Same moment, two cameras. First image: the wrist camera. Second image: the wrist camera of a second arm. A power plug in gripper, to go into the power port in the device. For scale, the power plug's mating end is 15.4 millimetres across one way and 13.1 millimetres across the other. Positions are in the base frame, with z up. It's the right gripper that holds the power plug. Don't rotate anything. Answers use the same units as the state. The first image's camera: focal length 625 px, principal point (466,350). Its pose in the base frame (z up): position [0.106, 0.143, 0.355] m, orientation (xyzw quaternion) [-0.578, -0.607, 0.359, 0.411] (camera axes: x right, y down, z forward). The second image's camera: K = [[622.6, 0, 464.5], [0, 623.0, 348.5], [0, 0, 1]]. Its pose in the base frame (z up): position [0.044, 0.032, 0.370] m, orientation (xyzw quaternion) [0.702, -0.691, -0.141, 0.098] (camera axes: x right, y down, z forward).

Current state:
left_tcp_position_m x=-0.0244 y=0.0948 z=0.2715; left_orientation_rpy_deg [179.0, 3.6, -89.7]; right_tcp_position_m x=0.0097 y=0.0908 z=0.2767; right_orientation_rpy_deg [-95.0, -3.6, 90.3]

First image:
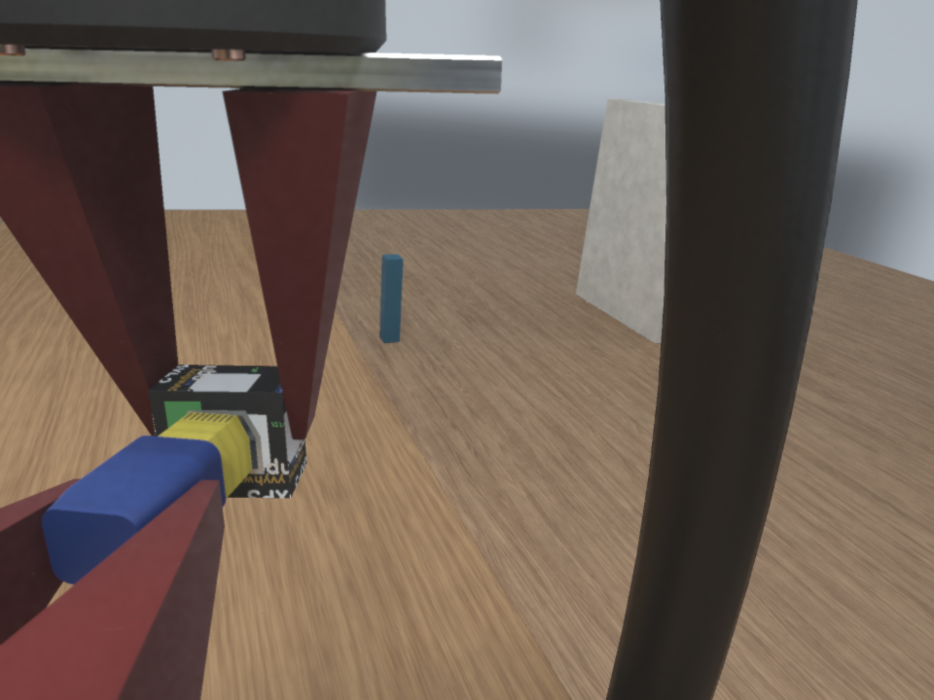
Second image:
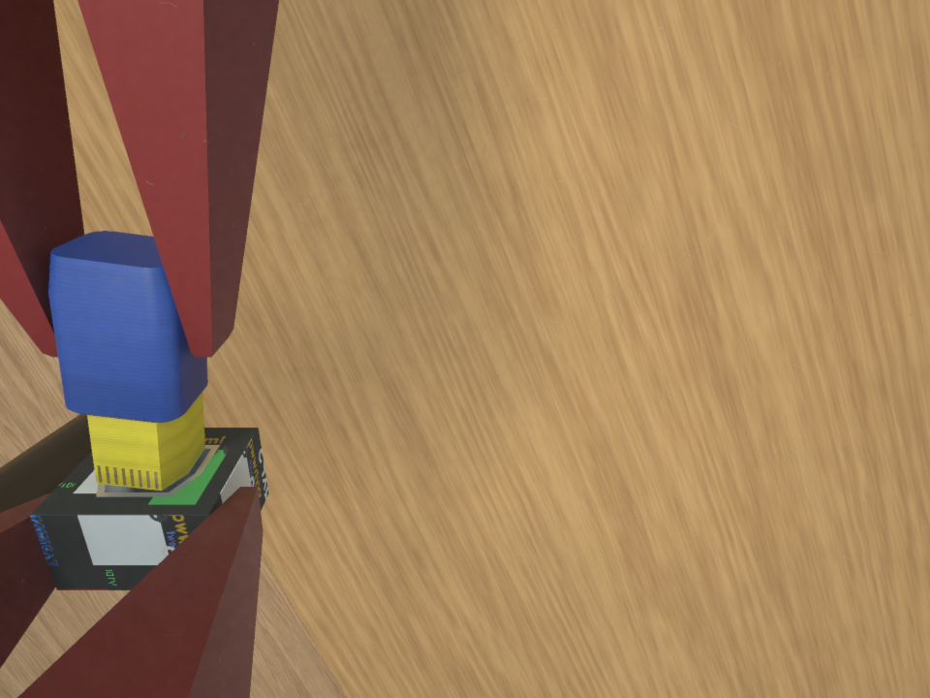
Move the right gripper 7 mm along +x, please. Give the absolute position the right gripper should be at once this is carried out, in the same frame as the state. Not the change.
x=0.0167 y=0.0908 z=0.2767
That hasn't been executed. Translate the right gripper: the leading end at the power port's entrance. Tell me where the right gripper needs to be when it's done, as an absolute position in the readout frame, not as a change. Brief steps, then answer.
Now at x=0.0097 y=0.0908 z=0.2767
Move by x=-0.0019 y=0.0000 z=-0.0018
x: 0.0097 - 0.0019 = 0.0078
y: 0.0908 + 0.0000 = 0.0908
z: 0.2767 - 0.0018 = 0.2749
Final answer: x=0.0078 y=0.0908 z=0.2749
